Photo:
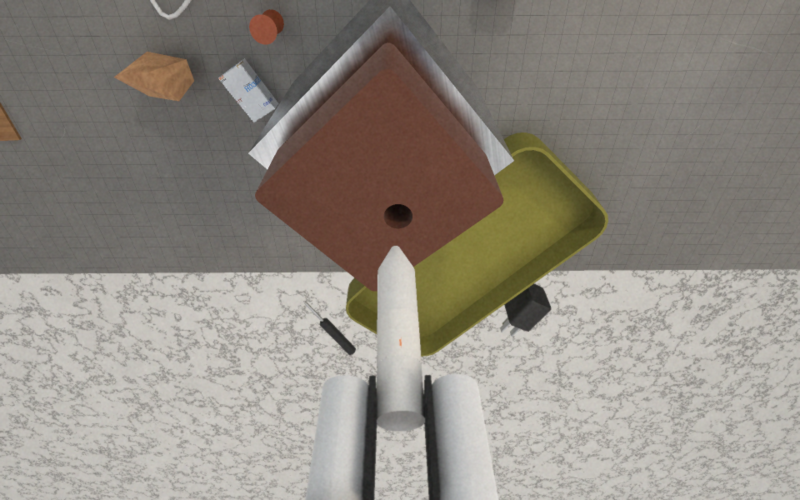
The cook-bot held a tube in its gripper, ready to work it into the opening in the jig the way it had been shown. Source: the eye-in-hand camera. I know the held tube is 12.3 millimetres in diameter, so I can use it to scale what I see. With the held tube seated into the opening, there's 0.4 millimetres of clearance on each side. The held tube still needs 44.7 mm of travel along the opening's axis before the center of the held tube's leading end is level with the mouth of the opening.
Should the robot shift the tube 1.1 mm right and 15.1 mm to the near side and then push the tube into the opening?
No. That move goes the wrong way. Tilt the tube's rear end 9 deg to the near side, pivoting on its tip. Move the tube 1.1 mm right and 15.1 mm to the far side. Then guide it straight in.
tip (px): (395, 248)
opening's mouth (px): (398, 216)
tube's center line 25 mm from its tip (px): (397, 306)
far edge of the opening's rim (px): (398, 228)
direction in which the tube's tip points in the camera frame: [-0.03, -0.72, 0.70]
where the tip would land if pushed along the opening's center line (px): (395, 186)
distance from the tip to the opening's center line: 15.1 mm
